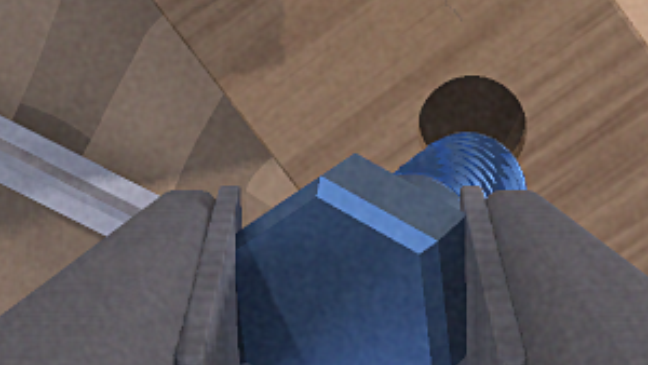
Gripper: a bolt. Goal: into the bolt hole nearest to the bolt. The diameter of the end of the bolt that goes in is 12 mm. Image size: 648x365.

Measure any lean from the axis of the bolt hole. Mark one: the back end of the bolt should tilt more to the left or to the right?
right
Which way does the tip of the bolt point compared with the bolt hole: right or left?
Right
